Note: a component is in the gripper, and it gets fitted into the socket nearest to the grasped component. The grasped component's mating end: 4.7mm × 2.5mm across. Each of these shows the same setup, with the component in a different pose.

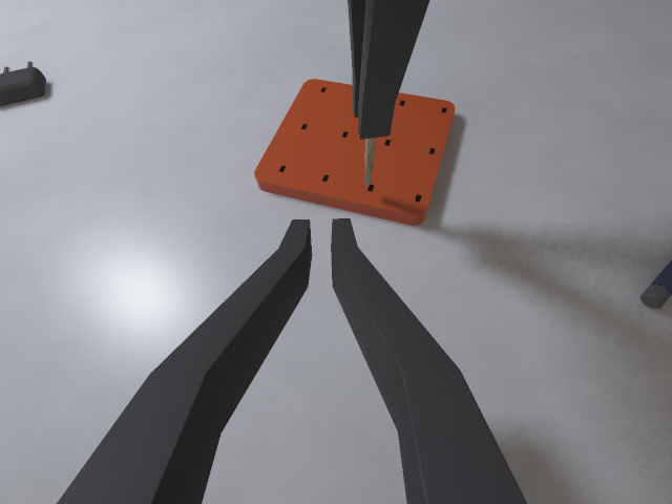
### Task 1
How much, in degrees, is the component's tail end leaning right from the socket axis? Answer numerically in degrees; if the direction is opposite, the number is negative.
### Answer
2
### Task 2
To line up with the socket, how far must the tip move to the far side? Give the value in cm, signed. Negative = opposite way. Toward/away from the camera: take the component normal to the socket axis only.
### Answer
0.6
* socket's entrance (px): (370, 187)
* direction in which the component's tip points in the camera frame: [0.02, 0.51, 0.86]

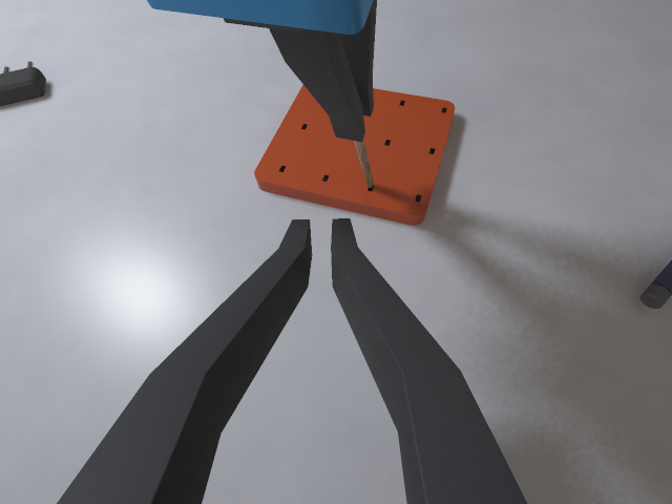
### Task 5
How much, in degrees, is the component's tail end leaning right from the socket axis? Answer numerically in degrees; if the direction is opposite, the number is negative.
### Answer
-11
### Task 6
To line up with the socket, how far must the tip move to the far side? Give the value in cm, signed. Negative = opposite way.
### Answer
-0.1
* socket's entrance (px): (370, 187)
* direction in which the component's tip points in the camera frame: [0.25, 0.55, 0.80]

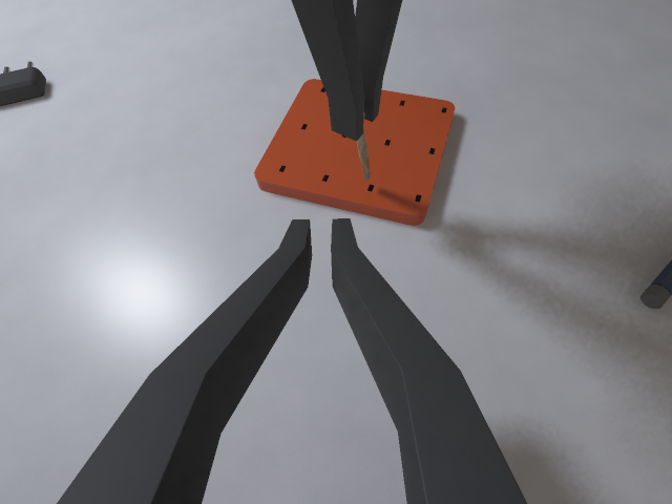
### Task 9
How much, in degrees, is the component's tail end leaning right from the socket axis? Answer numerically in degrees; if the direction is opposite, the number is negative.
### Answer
-6
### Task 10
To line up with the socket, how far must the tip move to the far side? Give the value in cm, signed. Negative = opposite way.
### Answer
-0.1
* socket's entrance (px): (370, 187)
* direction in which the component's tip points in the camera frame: [0.17, 0.46, 0.87]

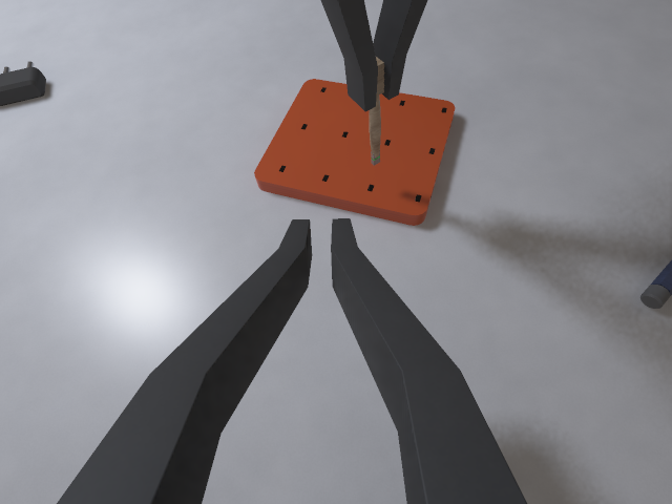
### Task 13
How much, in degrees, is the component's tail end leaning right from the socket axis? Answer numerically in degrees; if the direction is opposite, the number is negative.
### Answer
-2
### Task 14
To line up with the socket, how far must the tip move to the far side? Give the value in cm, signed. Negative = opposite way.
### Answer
-0.2
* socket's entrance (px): (370, 187)
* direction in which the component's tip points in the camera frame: [0.09, 0.53, 0.84]

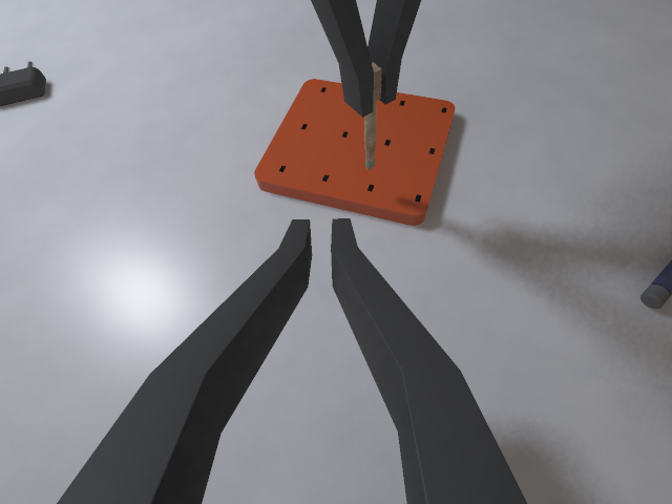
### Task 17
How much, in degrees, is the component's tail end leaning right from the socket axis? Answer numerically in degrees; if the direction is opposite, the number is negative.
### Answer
0
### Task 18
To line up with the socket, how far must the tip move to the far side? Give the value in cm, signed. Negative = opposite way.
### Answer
0.2
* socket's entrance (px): (370, 187)
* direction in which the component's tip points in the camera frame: [0.06, 0.52, 0.85]

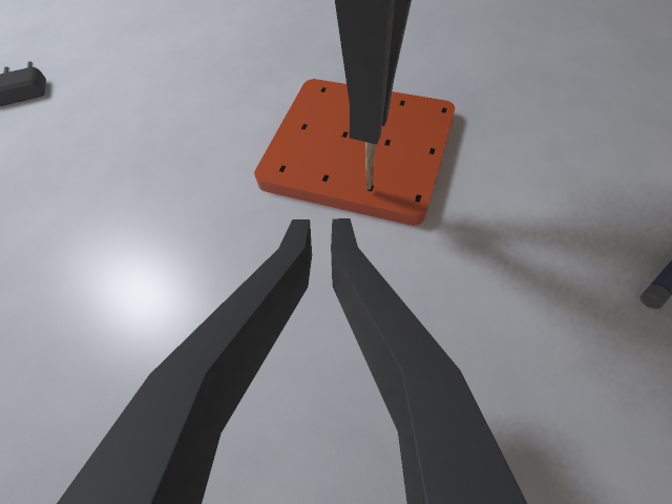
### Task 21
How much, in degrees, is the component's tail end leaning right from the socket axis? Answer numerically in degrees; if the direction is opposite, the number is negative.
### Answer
0
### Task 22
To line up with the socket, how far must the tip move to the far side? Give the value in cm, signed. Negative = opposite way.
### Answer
0.3
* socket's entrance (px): (370, 187)
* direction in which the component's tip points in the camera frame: [0.06, 0.52, 0.85]

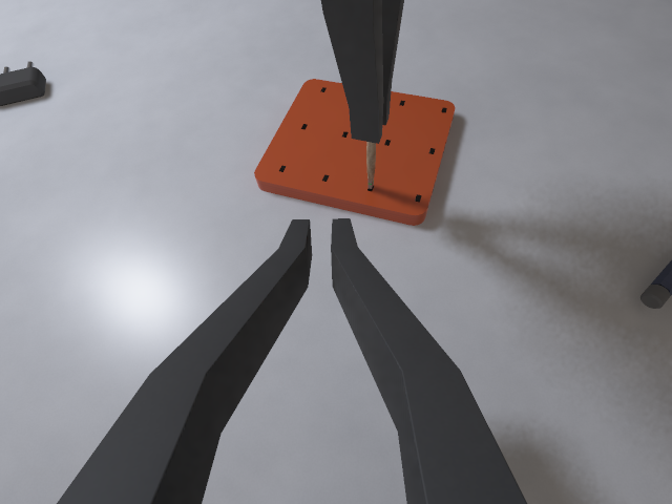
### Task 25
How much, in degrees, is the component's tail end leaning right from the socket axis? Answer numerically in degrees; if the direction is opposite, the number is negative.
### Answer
0
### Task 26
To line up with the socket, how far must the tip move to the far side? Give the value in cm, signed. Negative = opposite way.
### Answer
0.0
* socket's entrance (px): (370, 187)
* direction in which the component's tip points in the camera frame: [0.06, 0.52, 0.85]

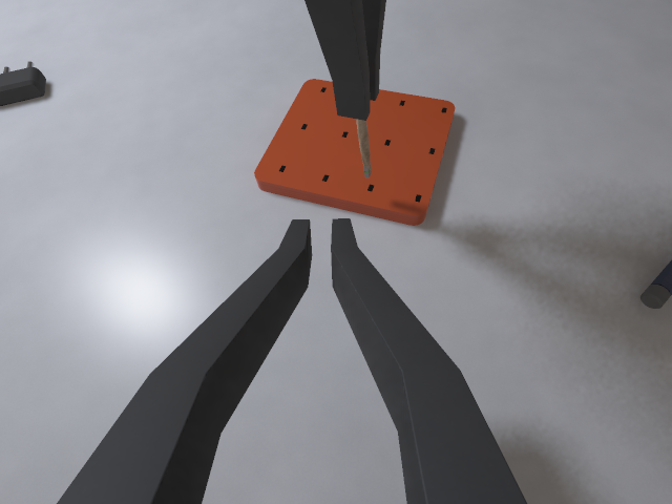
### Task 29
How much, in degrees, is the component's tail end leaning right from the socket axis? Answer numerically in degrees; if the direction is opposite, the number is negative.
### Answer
-6
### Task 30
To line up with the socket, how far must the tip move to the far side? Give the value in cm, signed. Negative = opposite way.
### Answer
0.6
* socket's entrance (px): (370, 187)
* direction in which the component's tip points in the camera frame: [0.15, 0.60, 0.78]
